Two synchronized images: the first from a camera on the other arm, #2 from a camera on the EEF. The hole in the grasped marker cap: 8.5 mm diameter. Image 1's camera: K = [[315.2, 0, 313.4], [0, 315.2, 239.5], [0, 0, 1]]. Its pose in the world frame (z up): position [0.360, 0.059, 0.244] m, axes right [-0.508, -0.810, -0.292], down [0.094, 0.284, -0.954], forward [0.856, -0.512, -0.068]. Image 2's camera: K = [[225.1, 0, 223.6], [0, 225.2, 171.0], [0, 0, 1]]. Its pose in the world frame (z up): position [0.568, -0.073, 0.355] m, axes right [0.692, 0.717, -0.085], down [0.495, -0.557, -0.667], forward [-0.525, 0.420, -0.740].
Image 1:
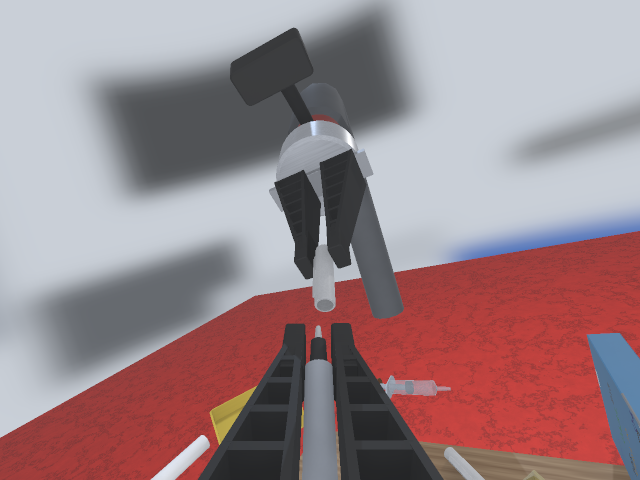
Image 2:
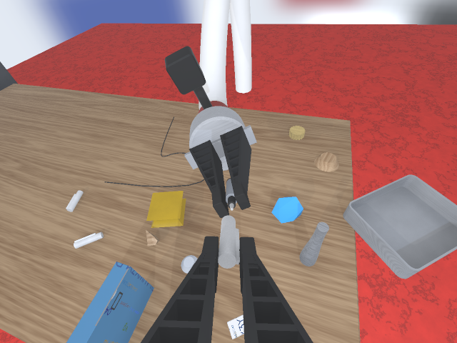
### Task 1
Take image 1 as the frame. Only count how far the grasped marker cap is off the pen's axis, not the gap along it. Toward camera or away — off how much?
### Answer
1.8 mm away from the camera.

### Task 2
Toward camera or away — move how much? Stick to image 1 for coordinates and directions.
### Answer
1.8 mm toward the camera.

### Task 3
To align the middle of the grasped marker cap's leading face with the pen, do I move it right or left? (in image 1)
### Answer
Left

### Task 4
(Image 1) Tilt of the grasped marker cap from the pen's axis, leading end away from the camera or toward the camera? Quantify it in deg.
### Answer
Toward, 1.1 degrees
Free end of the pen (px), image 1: (318, 327)
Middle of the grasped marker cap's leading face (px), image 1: (325, 305)
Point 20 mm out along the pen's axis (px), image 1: (317, 295)
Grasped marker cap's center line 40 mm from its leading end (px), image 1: (324, 256)
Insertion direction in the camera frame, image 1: [0.00, 0.61, -0.80]
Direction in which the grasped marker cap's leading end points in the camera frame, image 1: [-0.02, 0.59, -0.81]
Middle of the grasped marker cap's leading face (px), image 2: (228, 221)
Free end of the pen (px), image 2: (231, 209)
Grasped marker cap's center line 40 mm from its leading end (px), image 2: (227, 255)
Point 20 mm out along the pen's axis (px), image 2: (231, 221)
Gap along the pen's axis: 14.9 mm
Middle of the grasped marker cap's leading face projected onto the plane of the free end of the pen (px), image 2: (228, 212)
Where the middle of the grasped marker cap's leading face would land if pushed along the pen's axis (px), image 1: (325, 329)

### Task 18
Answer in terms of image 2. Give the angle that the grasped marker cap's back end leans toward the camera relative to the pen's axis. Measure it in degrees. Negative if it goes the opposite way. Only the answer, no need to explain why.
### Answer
-1.4

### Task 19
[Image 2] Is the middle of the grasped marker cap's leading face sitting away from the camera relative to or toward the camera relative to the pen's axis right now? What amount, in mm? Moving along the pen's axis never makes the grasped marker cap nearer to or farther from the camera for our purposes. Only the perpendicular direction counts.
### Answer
Away, 3.1 mm

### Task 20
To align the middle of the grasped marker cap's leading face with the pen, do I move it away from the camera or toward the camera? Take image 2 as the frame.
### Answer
Toward
